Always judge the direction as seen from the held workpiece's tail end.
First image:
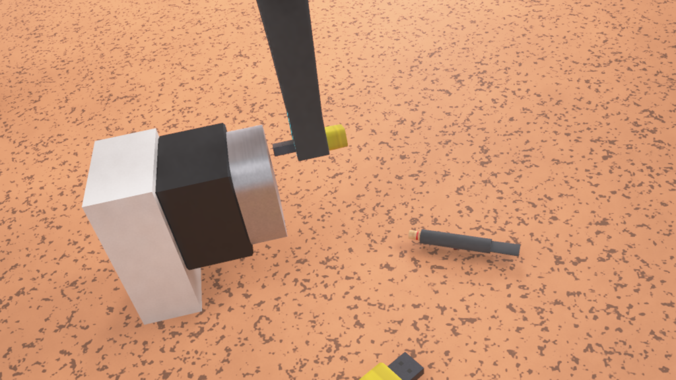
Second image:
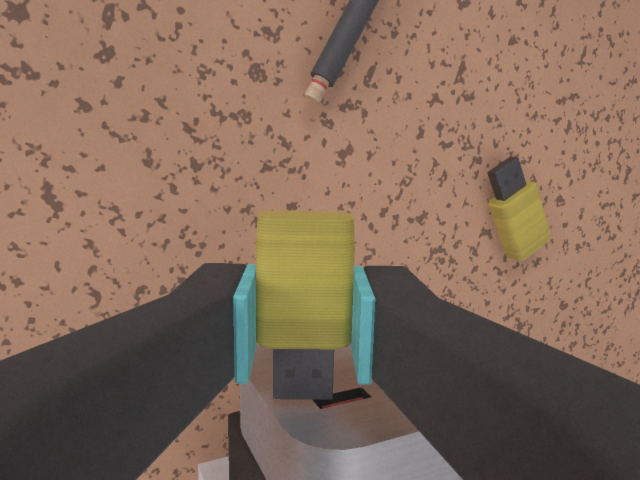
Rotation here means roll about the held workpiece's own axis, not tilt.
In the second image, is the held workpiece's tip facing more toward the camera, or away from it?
Away
